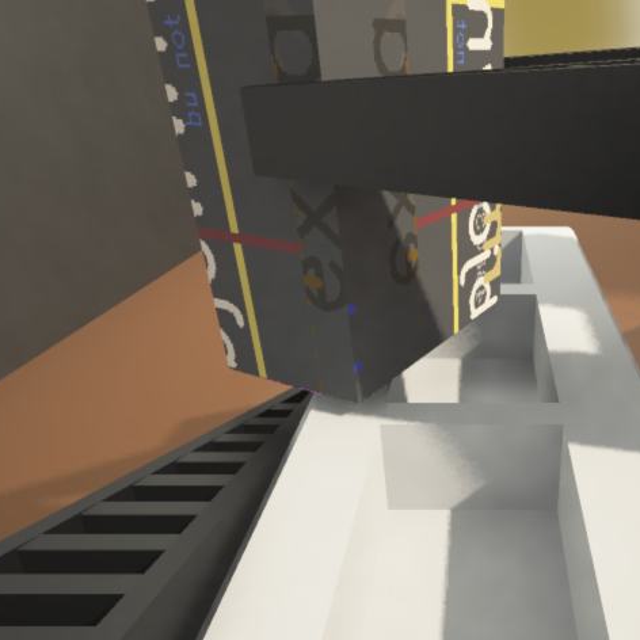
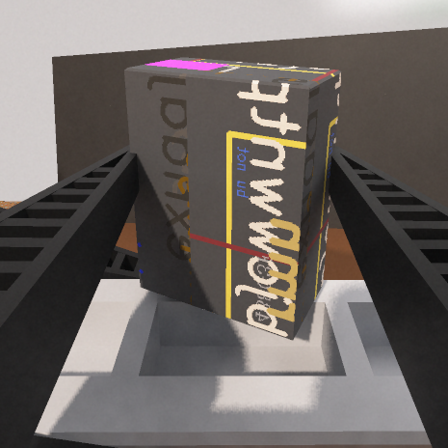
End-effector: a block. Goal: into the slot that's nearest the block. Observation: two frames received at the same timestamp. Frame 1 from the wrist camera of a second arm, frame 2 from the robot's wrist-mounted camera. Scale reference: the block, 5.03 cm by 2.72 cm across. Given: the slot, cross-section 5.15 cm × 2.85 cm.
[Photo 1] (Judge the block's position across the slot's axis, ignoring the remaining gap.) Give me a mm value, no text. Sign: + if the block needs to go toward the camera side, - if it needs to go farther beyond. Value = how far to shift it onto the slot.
-1.2
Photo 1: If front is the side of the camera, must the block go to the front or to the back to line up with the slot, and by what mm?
To the back, 1.2 mm.
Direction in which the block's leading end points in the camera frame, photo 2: [-0.02, 0.94, 0.34]
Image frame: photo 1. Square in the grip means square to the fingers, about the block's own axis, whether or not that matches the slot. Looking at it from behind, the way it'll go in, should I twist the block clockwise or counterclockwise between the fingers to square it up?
counterclockwise
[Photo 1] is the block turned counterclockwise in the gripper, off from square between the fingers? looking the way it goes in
no
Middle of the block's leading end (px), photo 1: (380, 333)
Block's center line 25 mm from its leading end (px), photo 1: (368, 200)
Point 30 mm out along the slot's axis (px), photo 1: (473, 181)
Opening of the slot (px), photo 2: (242, 335)
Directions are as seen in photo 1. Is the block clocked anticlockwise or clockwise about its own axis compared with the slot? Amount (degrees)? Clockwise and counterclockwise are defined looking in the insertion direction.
Clockwise, 27°
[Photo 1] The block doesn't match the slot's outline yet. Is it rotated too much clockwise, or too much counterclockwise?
It's rotated too much clockwise.
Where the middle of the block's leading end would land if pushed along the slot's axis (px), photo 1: (381, 344)
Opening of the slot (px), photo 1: (474, 338)
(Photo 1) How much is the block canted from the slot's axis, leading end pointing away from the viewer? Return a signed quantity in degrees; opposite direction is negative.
0
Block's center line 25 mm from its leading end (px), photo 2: (232, 216)
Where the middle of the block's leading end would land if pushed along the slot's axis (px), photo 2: (232, 294)
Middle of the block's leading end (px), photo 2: (232, 287)
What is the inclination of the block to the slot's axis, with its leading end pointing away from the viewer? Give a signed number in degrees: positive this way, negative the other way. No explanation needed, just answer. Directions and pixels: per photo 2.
0
